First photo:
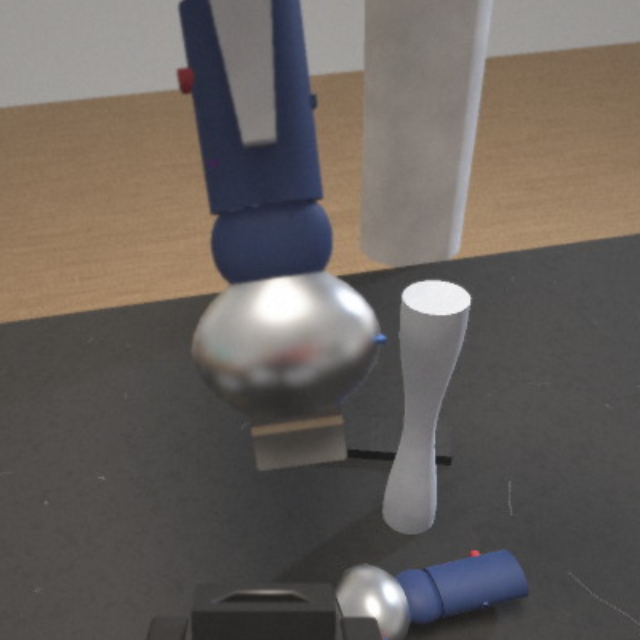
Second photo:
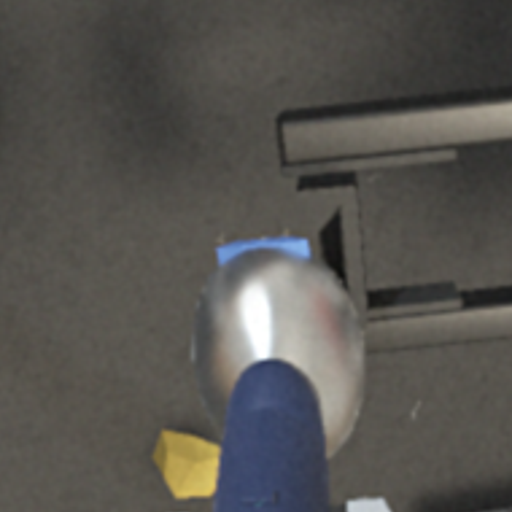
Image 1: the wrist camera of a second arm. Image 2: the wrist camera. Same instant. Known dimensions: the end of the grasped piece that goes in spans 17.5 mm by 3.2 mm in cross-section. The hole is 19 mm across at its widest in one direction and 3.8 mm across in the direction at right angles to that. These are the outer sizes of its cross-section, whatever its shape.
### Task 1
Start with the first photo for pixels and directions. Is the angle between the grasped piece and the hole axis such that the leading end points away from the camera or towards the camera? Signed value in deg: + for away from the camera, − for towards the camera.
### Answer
1
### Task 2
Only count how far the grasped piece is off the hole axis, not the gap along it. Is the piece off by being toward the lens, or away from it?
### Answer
Away from the lens, 7.1 mm.
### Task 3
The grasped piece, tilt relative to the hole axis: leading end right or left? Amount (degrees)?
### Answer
8° right
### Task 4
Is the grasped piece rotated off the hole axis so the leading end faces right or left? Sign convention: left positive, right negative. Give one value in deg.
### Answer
-8
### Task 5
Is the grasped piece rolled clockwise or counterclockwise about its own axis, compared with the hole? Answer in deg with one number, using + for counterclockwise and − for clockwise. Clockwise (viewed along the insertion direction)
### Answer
0
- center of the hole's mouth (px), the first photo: x=263, y=596
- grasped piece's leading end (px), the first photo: x=302, y=462
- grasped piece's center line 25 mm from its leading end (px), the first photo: x=284, y=337
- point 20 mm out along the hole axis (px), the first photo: x=263, y=498
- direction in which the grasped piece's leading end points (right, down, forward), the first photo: [0.14, 0.97, 0.20]
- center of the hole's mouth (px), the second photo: x=333, y=262
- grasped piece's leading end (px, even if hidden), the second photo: x=283, y=277
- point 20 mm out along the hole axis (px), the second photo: x=332, y=306
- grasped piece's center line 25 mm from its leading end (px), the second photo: x=279, y=367
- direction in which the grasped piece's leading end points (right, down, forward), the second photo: [-0.03, -0.65, 0.76]
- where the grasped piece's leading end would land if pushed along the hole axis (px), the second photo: x=289, y=225
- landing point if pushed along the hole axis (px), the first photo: x=300, y=578
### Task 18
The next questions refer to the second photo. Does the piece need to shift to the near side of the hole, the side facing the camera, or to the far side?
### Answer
far
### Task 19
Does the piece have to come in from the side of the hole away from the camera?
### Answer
No
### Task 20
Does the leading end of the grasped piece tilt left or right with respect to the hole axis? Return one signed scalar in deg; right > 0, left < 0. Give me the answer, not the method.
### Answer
-2
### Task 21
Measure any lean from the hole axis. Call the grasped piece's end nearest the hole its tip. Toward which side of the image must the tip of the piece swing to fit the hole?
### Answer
Right
